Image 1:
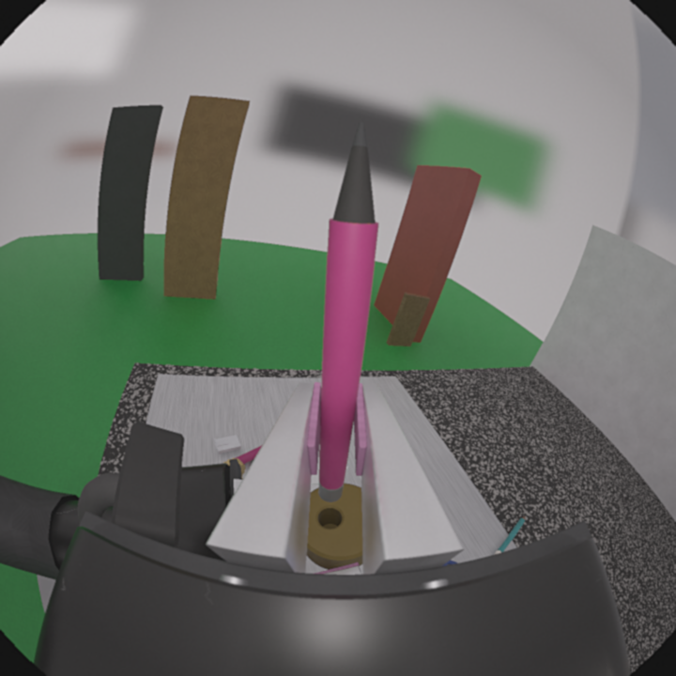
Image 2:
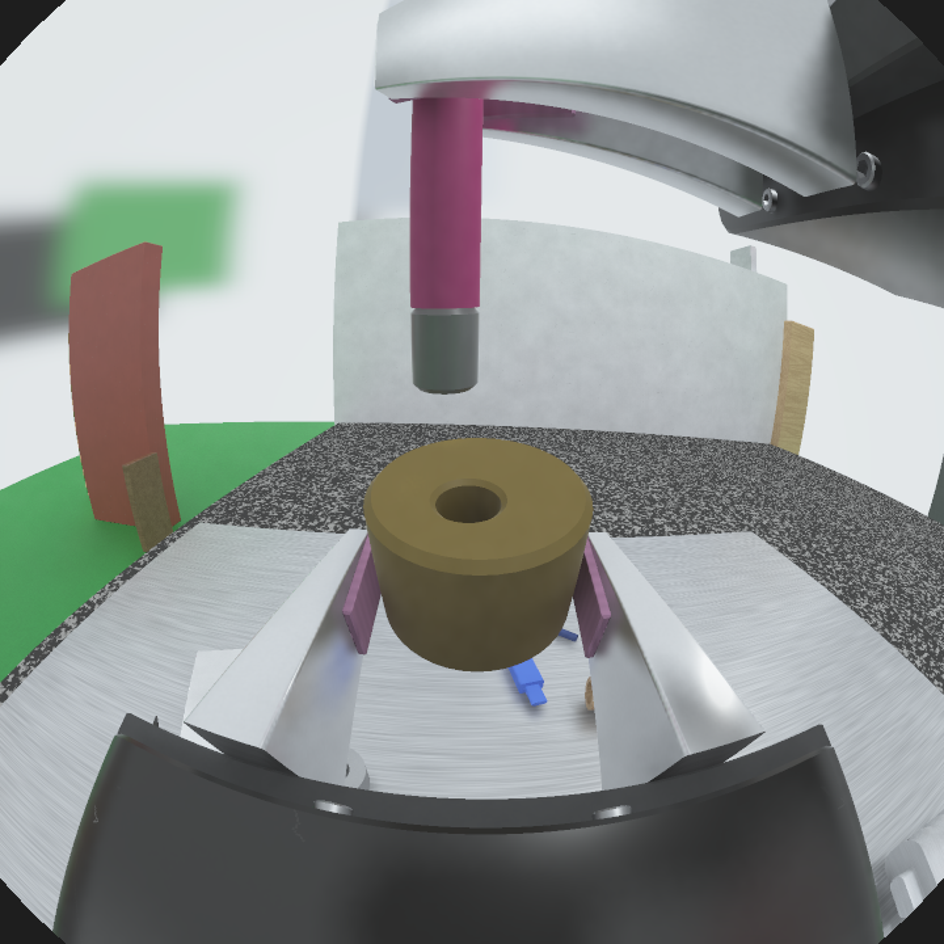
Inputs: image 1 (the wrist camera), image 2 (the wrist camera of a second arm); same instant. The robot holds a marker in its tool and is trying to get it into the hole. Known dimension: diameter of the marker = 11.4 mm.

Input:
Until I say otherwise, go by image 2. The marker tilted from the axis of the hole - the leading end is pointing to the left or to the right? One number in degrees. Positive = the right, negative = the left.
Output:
-1
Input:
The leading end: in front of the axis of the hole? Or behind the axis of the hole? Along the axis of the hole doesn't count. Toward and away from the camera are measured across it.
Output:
Behind
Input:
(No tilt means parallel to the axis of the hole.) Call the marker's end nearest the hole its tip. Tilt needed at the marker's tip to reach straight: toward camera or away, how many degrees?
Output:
Away, 3°
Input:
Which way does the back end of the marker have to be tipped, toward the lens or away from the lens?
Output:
Toward the lens
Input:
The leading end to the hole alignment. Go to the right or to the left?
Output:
Right
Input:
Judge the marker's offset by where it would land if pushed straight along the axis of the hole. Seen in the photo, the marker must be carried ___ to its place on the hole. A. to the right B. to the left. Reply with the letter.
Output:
A
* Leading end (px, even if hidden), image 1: (330, 492)
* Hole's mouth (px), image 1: (329, 517)
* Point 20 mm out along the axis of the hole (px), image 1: (329, 502)
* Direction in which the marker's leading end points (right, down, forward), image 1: [-0.06, 0.86, 0.51]
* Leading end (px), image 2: (445, 386)
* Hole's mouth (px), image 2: (468, 498)
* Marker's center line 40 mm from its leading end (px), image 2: (446, 156)
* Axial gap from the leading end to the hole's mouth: 22.5 mm
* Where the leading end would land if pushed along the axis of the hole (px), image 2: (448, 494)
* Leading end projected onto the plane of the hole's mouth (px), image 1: (330, 510)
